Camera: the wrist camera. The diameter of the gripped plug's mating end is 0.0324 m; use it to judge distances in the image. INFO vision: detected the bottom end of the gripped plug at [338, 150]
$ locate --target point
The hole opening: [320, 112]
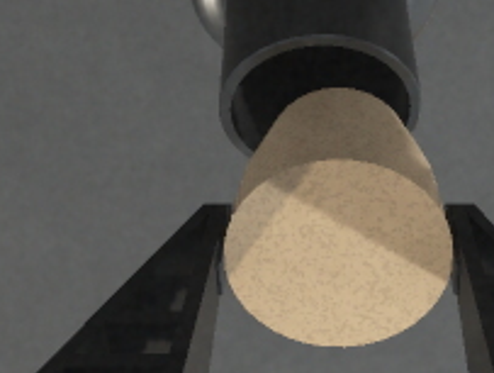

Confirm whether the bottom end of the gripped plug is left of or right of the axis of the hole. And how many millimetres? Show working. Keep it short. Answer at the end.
Leading end at [338, 150], hole at [320, 112]
Gap along the axis ≈ 5.7 mm
Pushed straight in, it lands at [337, 127]
Its miss has a component of 15.5 px right
Scale that way ≈ 5.43 px/mm
Offset = 15.5 / 5.43 = 2.9 mm
So: 2.9 mm right
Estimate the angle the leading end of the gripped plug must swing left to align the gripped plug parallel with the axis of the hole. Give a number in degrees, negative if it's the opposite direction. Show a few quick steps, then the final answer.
Leading end at [338, 150]
30 mm back along its center line: [338, 252]
If it were straight, that would be at [346, 293]
The difference has a component of 6.5 px left
At about 6.5 px/mm, that's 6.5 / 6.5 = 1.0 mm
Its rear end leans asin(1.0 / 30) = 2° that way, so its leading end points right
So: 2
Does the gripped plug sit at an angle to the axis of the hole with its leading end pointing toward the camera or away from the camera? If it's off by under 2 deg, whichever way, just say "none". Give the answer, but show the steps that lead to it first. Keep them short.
Leading end at [338, 150]
30 mm back along its center line: [338, 252]
If it were straight, that would be at [346, 293]
The difference has a component of 34.2 px toward the camera
At about 3.74 px/mm, that's 34.2 / 3.74 = 9.1 mm
Its rear end leans asin(9.1 / 30) = 18° that way, so its leading end points away from the camera
So: away
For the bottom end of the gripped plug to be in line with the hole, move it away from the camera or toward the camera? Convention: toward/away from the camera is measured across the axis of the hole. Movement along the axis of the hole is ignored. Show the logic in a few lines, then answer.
Leading end at [338, 150], hole at [320, 112]
Gap along the axis ≈ 5.7 mm
Pushed straight in, it lands at [337, 127]
Its miss has a component of 15.4 px away from the camera
Scale that way ≈ 3.76 px/mm
Offset = 15.4 / 3.76 = 4.1 mm
So: toward
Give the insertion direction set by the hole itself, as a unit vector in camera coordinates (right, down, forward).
[-0.04, -0.68, 0.73]
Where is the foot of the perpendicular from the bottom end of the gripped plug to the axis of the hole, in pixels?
[321, 135]
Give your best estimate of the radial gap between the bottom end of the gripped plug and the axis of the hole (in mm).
5.0
